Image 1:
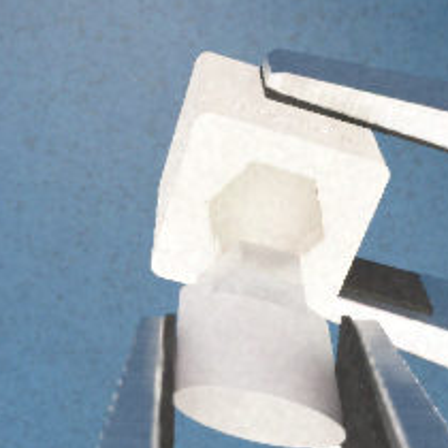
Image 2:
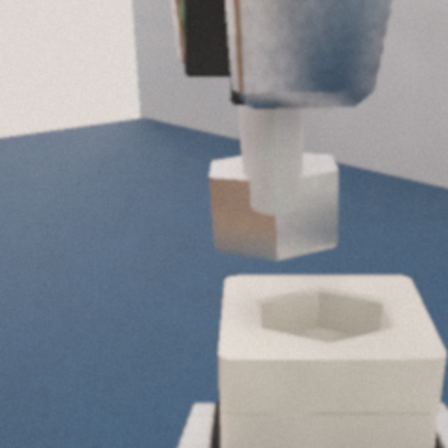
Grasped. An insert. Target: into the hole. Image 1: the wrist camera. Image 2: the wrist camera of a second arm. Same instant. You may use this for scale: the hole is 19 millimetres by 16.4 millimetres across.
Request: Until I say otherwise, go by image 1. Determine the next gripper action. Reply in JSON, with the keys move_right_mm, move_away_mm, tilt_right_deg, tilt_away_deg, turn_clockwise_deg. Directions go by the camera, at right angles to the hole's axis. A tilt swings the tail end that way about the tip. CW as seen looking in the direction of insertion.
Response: {"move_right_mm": 2.9, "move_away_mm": -5.8, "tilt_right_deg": 1, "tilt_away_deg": -2, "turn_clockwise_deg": 0}
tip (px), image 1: (253, 288)
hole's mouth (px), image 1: (266, 222)
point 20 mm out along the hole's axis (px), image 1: (274, 285)
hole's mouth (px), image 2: (324, 312)
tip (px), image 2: (275, 240)
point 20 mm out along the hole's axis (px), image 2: (331, 150)
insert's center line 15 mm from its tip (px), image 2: (270, 110)
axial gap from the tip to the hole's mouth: 9 mm
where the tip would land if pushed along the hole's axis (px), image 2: (274, 312)
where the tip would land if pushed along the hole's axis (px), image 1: (250, 259)
